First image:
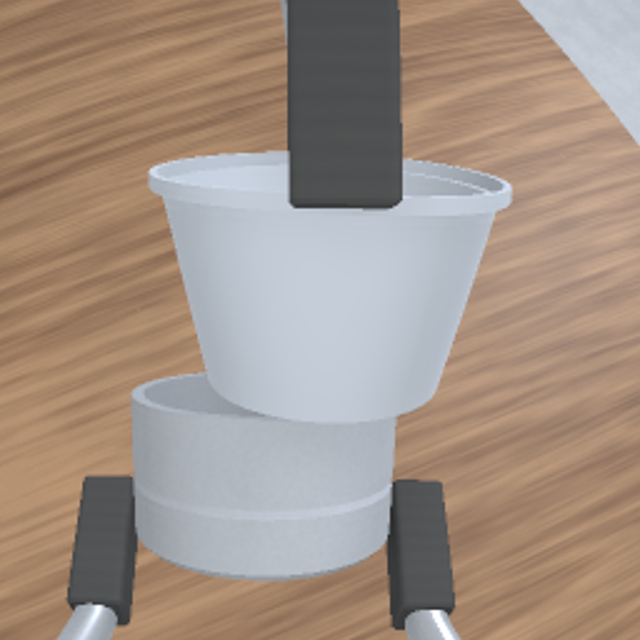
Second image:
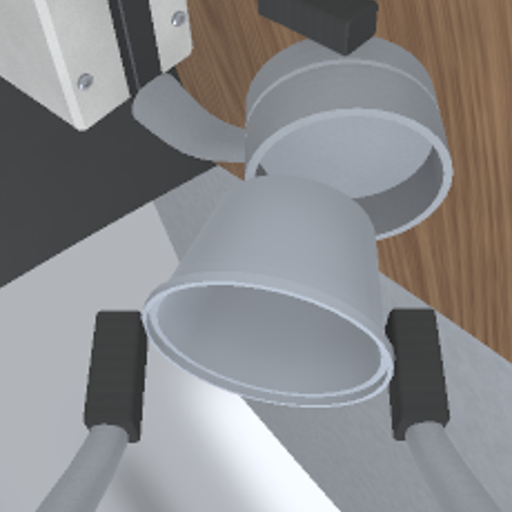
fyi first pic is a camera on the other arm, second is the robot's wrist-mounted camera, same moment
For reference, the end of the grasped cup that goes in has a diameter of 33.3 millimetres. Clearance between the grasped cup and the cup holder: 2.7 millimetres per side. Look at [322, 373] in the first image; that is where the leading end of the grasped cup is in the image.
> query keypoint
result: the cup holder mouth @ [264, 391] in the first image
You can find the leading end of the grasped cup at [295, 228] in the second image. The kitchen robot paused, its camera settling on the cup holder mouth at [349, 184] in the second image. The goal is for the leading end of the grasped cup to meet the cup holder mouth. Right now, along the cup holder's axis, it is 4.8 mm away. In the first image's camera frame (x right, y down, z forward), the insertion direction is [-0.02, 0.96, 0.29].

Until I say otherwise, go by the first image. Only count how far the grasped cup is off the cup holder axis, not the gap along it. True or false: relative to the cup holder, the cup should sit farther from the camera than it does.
True
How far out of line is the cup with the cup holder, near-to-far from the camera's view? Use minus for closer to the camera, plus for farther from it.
-10.7 mm
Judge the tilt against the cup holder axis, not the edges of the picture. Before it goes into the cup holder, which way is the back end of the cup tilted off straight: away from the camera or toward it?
The back end is tilted 13° toward the camera.
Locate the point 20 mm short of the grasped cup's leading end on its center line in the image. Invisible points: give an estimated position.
[328, 237]
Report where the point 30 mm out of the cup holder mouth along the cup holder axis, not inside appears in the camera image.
[267, 202]
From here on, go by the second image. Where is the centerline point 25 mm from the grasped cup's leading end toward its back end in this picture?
[270, 333]
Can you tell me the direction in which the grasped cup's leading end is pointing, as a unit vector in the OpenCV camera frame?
[0.22, -0.85, 0.48]
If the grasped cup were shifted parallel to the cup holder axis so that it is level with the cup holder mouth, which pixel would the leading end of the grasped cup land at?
[295, 210]
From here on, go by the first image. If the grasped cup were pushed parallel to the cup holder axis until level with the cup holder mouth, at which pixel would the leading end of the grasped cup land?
[321, 405]
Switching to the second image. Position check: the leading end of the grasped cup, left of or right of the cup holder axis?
Left
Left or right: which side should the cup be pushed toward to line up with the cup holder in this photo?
right
